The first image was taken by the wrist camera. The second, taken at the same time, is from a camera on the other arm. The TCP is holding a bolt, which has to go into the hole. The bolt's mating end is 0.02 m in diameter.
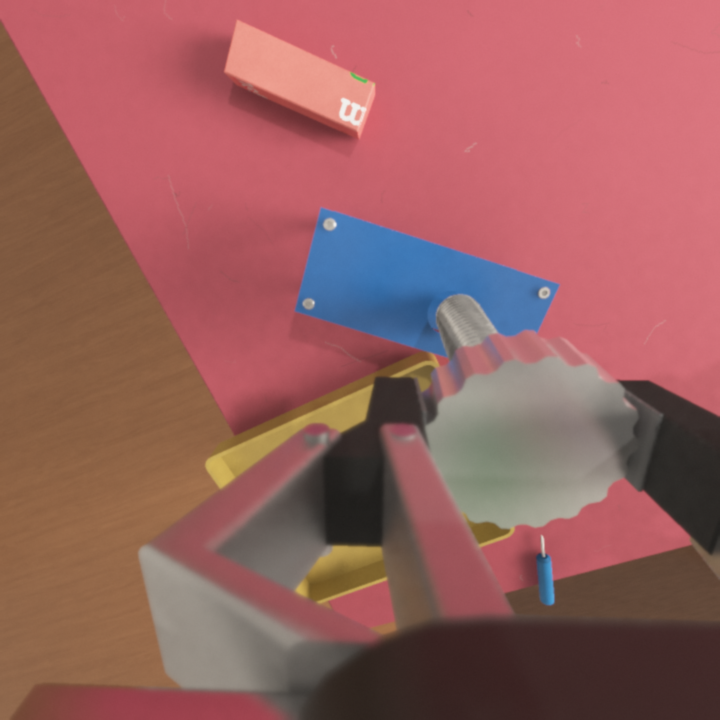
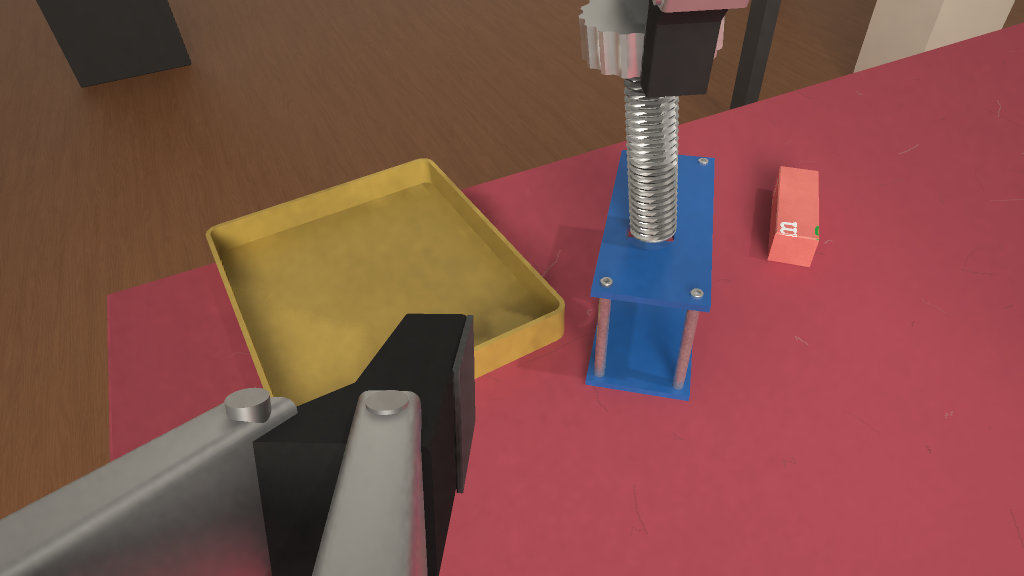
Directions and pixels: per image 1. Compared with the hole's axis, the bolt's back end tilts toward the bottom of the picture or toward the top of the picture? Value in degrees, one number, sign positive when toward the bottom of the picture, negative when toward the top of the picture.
6

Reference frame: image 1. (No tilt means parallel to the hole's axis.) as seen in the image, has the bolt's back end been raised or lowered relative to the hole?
it's been lowered.

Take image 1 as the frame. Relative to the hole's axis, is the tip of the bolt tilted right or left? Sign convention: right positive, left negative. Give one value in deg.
1
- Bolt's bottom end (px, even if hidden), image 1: (457, 315)
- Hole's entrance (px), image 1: (450, 314)
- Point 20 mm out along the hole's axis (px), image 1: (459, 324)
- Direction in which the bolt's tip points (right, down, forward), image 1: [0.06, -0.43, 0.90]
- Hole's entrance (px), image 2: (649, 234)
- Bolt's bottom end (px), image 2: (653, 229)
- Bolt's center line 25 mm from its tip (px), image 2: (652, 180)
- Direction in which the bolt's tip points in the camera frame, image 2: [0.15, 0.73, 0.66]
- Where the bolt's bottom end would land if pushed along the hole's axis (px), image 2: (652, 237)
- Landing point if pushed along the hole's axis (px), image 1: (455, 312)
